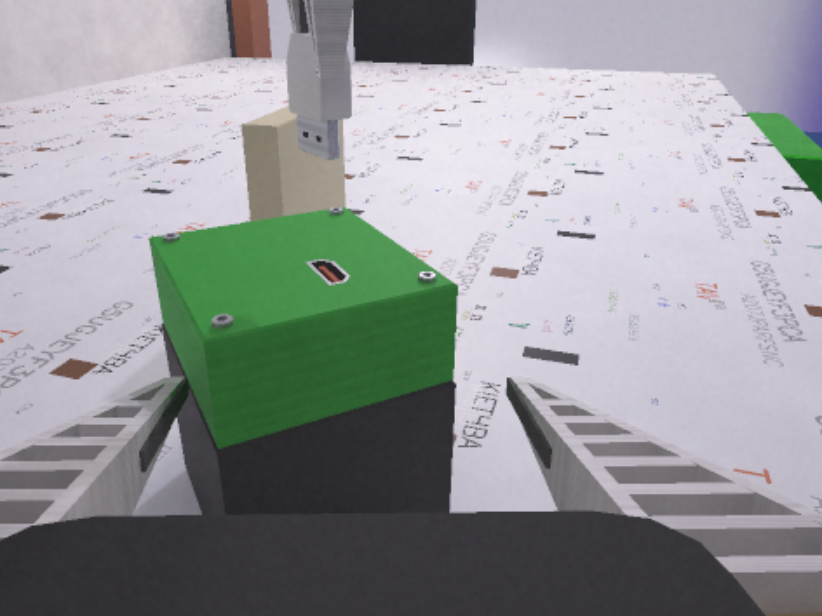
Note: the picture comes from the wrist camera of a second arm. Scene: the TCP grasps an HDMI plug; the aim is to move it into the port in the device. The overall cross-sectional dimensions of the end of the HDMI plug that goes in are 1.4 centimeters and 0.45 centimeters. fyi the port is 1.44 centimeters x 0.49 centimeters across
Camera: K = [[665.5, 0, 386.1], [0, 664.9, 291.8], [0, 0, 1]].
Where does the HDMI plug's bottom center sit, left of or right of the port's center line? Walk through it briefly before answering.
Bottom at (321,153), port at (329,271)
Gap along the axis ≈ 29.6 mm
Pushed straight in, it lands at (326,268)
Its miss has a component of 2.8 px left
Scale that way ≈ 3.93 px/mm
Offset = 2.8 / 3.93 = 0.7 mm
=> Left
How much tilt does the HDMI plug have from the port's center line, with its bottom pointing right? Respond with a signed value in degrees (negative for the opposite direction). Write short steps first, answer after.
Bottom at (321,153)
10 mm back along its center line: (319,110)
If it were straight, that would be at (319,110)
The difference has a component of 0.3 px right
At about 4.35 px/mm, that's 0.3 / 4.35 = 0.1 mm
Its back end leans asin(0.1 / 10) = 1° that way, so its bottom points left
=> -1
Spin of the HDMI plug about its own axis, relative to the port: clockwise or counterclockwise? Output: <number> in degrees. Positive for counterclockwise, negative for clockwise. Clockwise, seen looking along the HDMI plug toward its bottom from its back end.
9
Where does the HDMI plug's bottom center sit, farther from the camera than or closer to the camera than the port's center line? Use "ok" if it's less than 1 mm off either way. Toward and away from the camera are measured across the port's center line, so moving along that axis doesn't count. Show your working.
Bottom at (321,153), port at (329,271)
Gap along the axis ≈ 29.6 mm
Pushed straight in, it lands at (326,268)
Its miss has a component of 2.8 px farther from the camera
Scale that way ≈ 1.56 px/mm
Offset = 2.8 / 1.56 = 1.8 mm
=> Farther
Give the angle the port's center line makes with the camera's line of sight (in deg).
66°
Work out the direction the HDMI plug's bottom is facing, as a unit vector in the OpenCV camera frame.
[0.00, 0.91, 0.42]
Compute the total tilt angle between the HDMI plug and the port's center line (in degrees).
1°
